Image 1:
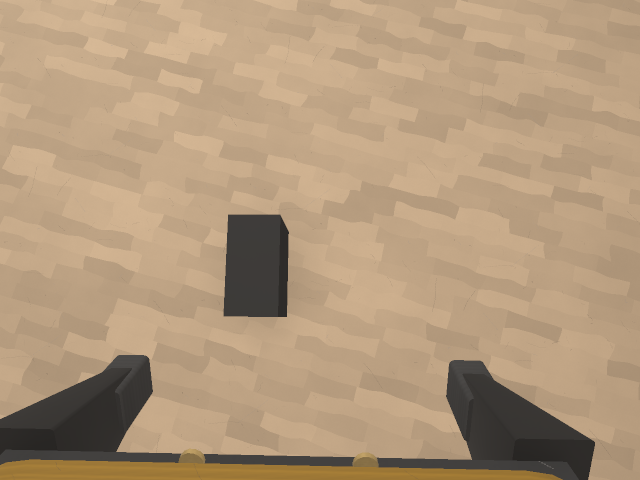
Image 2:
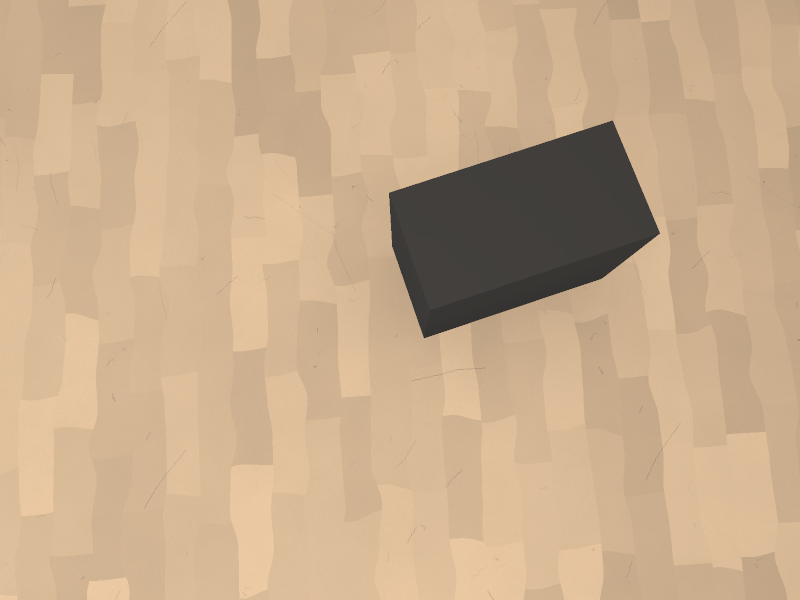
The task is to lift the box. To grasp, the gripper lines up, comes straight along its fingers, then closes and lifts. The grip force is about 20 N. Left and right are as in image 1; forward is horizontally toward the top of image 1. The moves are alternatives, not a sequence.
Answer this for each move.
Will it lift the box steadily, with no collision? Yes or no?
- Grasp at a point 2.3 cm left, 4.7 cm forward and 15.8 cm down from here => Yes
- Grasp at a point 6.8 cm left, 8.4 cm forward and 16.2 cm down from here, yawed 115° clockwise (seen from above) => No
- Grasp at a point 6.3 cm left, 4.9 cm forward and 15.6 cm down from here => Yes
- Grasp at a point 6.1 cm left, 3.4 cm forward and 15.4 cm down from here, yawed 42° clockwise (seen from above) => No
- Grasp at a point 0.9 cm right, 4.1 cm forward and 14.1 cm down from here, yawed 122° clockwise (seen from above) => No
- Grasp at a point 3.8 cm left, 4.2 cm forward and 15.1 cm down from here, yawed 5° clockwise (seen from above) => Yes
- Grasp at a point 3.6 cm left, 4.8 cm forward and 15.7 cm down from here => Yes
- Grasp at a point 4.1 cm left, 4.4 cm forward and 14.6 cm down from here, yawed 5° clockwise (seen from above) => Yes
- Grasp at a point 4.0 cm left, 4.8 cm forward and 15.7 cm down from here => Yes
